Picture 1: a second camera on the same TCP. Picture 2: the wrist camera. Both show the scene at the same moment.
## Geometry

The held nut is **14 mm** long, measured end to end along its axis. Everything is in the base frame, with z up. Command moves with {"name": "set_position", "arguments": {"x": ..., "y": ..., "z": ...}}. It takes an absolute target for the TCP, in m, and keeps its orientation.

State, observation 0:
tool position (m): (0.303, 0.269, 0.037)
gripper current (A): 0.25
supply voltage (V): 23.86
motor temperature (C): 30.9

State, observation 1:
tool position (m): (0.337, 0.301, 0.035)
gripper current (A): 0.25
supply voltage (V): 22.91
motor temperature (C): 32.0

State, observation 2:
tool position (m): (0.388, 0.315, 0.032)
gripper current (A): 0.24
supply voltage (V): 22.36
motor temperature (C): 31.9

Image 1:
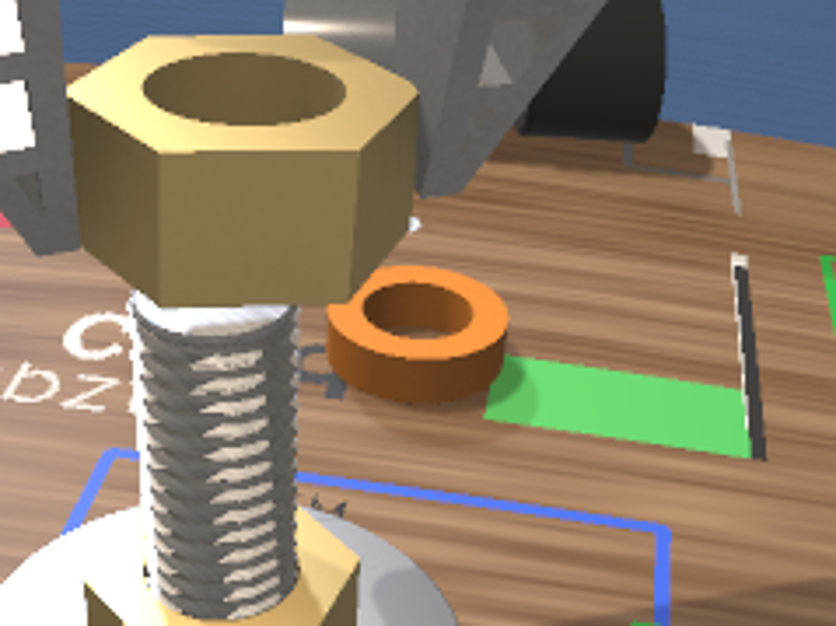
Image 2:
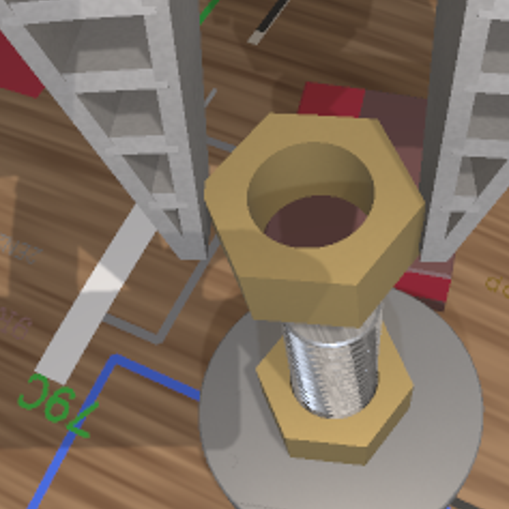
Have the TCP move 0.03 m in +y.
{"name": "set_position", "arguments": {"x": 0.388, "y": 0.345, "z": 0.032}}
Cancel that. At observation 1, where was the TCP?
(0.337, 0.301, 0.035)
